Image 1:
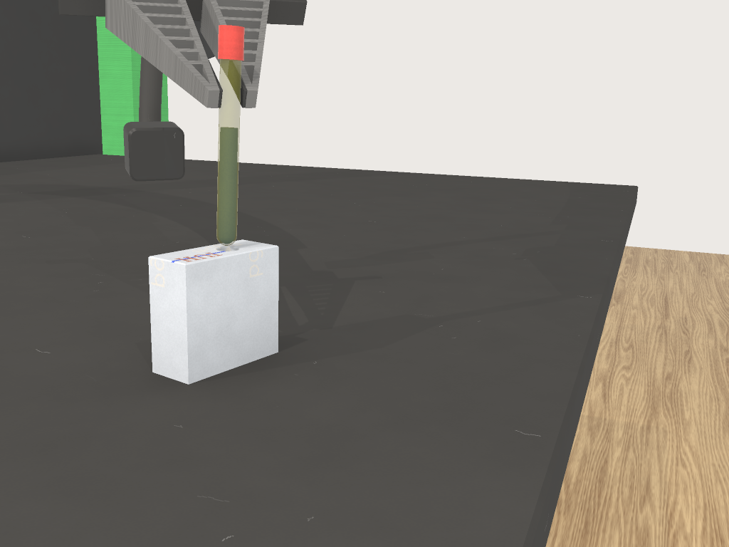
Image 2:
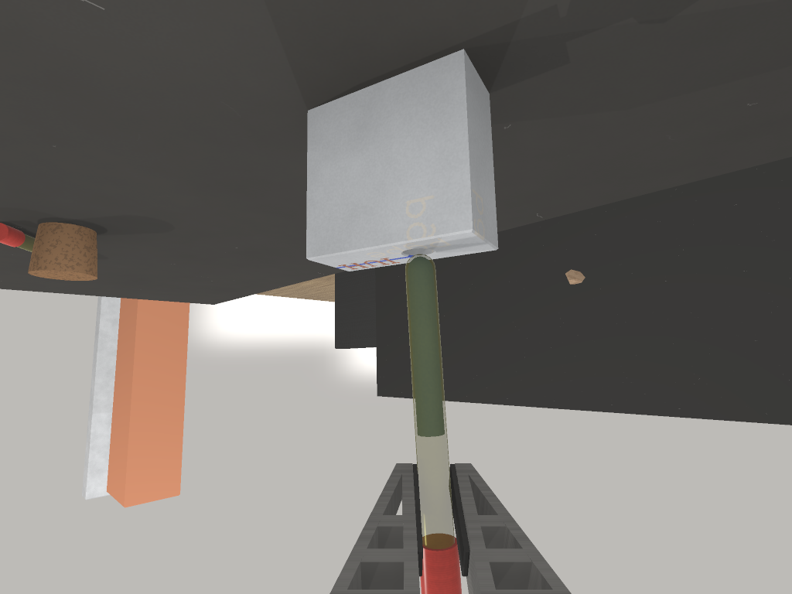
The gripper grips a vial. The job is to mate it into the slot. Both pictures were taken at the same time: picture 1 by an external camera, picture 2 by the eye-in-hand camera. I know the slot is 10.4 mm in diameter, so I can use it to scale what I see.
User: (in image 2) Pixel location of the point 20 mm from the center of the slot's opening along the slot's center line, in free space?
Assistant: [420, 314]
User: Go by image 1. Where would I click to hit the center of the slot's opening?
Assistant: [228, 248]
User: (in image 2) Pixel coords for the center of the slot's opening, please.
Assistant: [418, 252]
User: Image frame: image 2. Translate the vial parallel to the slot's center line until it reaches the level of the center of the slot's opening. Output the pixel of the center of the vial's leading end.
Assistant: [419, 250]
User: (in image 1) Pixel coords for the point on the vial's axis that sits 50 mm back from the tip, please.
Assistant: [228, 138]
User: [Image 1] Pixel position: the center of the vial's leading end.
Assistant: [226, 245]
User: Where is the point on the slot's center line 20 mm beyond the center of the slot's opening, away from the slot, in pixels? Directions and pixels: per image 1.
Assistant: [227, 206]
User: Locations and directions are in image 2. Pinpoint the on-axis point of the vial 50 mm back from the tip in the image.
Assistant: [429, 416]
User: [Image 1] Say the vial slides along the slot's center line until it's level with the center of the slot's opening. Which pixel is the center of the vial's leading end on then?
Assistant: [226, 247]
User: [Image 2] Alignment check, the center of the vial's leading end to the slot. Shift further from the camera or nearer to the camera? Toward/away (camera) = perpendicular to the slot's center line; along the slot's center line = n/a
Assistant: further
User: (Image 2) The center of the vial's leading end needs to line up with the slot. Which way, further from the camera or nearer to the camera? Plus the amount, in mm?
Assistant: further, 2.7 mm
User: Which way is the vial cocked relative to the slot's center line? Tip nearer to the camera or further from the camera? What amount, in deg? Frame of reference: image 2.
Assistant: nearer, 1°
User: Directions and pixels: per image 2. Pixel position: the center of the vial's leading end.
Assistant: [419, 254]
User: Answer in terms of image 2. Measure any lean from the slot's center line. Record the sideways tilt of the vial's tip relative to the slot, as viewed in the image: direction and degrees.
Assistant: Left, 2°
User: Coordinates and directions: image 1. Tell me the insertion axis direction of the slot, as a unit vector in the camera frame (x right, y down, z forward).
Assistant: [-0.03, 0.98, 0.22]
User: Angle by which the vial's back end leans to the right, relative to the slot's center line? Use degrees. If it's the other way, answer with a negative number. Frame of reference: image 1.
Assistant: 2
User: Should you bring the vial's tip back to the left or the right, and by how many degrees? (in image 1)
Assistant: The right, 2°
